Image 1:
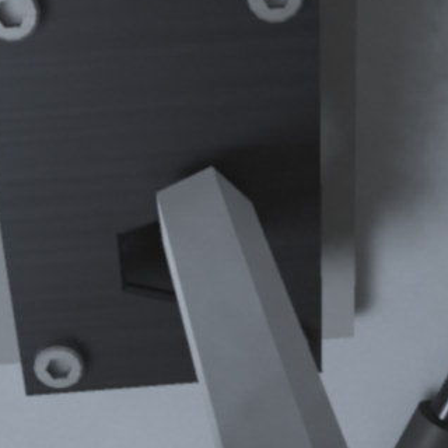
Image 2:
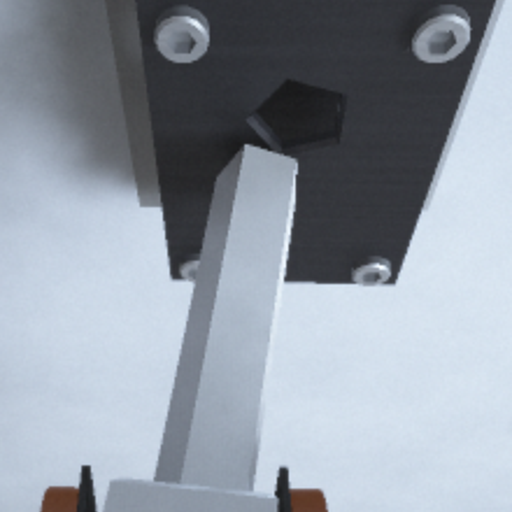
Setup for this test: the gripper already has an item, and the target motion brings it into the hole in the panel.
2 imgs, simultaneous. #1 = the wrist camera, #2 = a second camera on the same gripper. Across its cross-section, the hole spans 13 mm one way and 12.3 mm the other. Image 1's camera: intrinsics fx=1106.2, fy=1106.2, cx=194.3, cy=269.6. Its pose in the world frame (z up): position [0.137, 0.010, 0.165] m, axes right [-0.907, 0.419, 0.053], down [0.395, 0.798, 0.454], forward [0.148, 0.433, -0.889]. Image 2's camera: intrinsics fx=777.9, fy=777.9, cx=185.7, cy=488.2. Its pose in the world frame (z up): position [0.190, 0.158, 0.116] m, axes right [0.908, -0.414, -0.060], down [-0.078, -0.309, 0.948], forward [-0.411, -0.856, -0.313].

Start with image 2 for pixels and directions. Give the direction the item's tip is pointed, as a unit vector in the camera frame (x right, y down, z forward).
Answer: [0.17, -0.89, 0.43]
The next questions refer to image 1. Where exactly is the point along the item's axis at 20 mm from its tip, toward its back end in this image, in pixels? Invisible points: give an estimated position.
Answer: [228, 298]
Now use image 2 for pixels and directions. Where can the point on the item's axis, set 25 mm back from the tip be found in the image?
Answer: [237, 306]
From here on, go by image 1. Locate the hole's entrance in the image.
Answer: [165, 259]
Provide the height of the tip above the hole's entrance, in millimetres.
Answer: 3
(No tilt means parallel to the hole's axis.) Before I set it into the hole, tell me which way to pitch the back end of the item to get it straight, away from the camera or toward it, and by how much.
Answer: Toward the camera by 8°
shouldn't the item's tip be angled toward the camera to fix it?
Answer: no
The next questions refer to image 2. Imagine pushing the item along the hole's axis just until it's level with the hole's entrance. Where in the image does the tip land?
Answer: [261, 161]
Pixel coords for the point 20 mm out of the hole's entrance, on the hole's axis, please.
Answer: [297, 238]
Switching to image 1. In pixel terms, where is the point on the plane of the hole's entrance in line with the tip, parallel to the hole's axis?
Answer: [199, 200]
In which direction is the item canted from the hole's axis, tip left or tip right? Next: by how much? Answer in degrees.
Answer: 6° left
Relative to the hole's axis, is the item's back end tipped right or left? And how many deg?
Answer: 6° right
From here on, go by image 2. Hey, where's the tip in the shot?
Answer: [260, 177]
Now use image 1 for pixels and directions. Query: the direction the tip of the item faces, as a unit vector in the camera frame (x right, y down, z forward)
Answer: [-0.16, -0.56, 0.81]
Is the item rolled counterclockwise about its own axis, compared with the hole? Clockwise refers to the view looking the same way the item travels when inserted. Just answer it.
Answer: Yes
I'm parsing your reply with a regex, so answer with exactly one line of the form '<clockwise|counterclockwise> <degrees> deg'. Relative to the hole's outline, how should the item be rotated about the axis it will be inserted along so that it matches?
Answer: clockwise 4 deg
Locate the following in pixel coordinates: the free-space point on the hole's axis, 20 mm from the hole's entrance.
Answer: [169, 334]
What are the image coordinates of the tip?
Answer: [200, 209]
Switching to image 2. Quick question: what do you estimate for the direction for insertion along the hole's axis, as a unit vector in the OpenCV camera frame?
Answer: [0.06, -0.95, 0.31]
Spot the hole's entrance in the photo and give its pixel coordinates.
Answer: [299, 120]
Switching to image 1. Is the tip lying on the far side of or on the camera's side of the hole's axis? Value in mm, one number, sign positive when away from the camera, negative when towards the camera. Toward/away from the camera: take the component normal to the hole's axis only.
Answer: -8
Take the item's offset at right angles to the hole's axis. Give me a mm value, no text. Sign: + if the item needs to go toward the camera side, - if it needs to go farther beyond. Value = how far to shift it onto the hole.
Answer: -8
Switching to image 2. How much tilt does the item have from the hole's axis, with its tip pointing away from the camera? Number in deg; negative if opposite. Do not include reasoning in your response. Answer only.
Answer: +8
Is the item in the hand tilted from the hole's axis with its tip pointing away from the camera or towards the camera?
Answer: Away
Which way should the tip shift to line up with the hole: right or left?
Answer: Right
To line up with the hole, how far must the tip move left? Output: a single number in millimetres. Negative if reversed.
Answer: -5
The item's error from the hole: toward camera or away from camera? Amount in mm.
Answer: Away from camera, 8 mm.
